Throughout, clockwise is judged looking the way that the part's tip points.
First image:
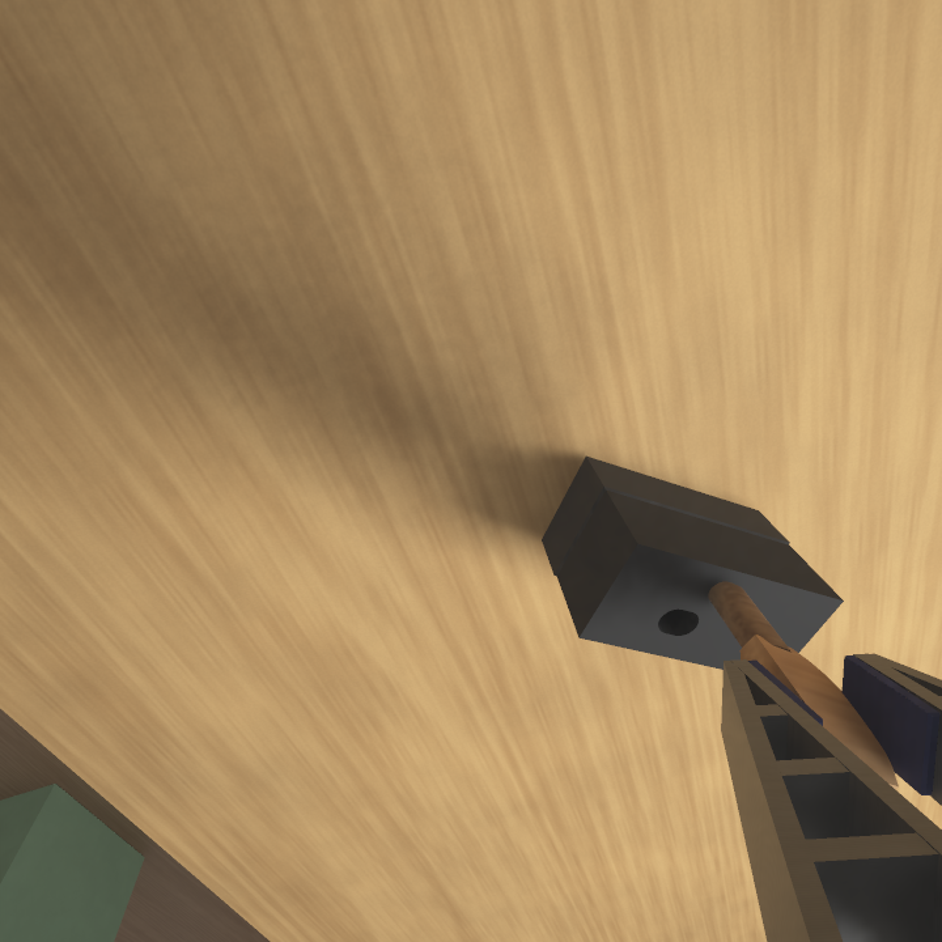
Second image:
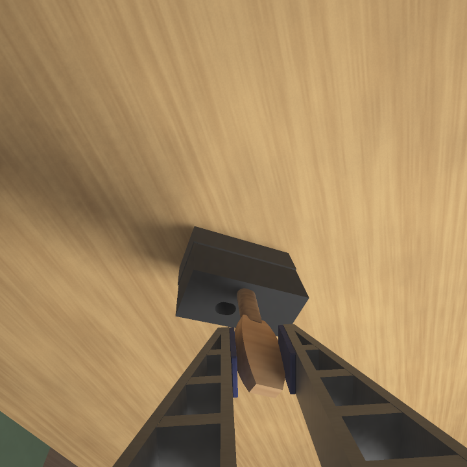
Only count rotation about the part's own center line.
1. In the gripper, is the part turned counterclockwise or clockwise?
Clockwise
